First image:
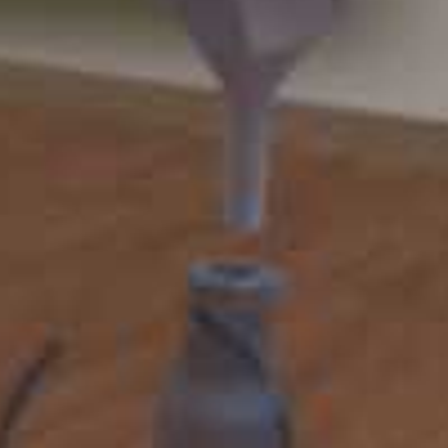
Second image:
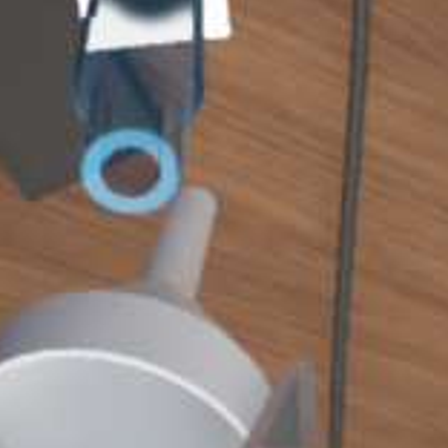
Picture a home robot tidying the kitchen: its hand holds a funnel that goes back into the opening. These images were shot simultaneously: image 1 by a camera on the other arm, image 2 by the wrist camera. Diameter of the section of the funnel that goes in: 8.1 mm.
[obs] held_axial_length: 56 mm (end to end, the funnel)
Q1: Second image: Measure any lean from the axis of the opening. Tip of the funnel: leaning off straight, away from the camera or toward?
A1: Away
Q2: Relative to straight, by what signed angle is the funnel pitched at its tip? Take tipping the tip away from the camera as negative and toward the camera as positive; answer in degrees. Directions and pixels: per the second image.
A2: -3°
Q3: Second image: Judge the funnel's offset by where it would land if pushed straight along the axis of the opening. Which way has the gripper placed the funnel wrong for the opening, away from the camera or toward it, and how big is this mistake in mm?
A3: Away from the camera, 1.1 mm.
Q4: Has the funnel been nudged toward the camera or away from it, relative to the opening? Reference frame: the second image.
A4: Away from it
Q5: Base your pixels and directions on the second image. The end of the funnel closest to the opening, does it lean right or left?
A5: It leans right.
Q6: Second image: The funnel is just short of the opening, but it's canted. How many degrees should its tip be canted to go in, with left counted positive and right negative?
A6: +11°
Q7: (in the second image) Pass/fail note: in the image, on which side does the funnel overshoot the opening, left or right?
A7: Right
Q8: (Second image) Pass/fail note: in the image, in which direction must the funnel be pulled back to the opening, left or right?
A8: Left
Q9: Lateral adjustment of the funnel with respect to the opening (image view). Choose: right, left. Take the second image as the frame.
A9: Left
